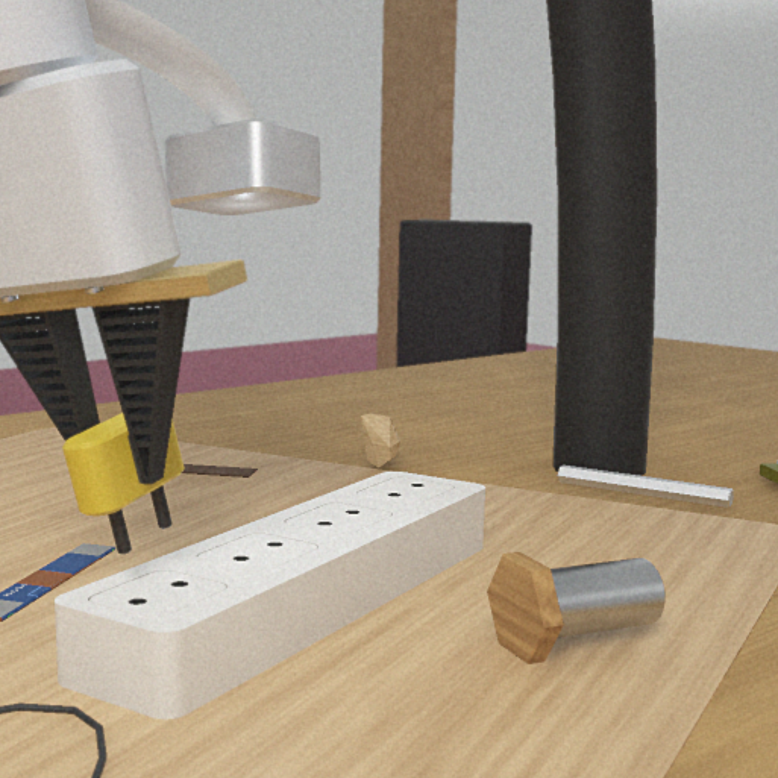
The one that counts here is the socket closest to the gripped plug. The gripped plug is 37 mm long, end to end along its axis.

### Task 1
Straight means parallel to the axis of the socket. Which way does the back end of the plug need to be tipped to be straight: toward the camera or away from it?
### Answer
The back end needs to be tipped away from the camera.
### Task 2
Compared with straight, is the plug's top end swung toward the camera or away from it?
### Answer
The top end is swung toward the camera.
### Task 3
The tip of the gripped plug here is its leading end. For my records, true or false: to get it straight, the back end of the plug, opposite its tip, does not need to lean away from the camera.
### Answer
False
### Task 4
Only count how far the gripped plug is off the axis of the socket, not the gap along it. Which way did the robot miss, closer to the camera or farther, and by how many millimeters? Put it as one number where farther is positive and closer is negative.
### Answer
+9 mm
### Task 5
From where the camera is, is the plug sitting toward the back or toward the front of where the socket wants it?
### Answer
back
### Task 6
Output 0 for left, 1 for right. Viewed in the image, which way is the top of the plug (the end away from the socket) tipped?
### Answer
0
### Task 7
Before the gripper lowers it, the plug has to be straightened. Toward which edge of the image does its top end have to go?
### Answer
Right
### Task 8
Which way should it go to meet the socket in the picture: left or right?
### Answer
Right
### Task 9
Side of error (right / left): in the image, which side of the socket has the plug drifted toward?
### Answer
Left
